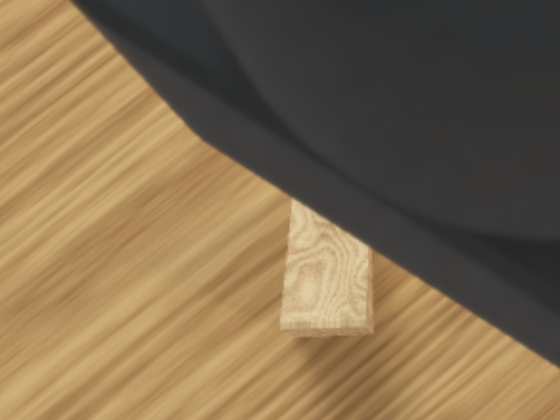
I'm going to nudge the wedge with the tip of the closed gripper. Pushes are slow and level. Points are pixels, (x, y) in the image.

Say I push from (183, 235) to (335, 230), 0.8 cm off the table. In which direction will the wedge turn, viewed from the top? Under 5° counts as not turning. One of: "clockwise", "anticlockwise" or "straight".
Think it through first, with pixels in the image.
In the image, it goes mostly right.
The center of mass is at (330, 282).
The push's line passes above the center of mass.
Pushing right, above the center of mass, turns it clockwise.
Answer: clockwise
